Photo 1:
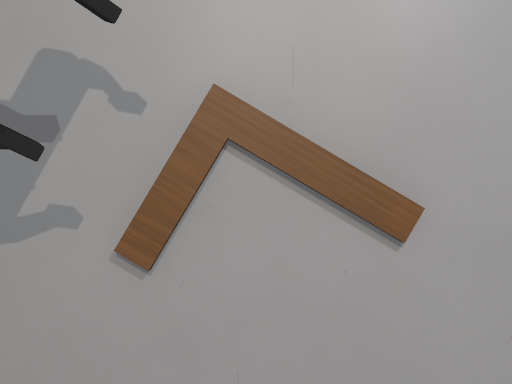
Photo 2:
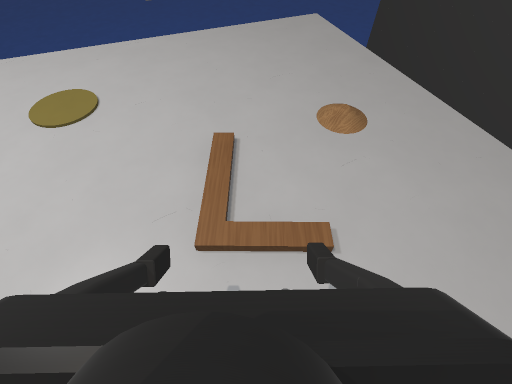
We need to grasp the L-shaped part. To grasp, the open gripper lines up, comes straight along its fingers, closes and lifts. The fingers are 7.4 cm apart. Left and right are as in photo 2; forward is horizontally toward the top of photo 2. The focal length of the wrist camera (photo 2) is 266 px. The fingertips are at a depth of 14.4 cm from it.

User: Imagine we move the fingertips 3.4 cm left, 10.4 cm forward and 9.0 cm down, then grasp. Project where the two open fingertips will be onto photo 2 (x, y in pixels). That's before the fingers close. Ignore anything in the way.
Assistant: (179, 201) and (249, 200)

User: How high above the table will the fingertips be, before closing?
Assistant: 0.9 cm

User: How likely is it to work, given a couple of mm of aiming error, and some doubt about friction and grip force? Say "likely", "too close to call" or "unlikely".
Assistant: likely

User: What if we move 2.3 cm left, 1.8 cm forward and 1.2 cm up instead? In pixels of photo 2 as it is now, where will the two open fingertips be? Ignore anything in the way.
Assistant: (129, 216) and (264, 214)

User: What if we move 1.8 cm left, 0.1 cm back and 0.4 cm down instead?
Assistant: (139, 260) and (274, 257)
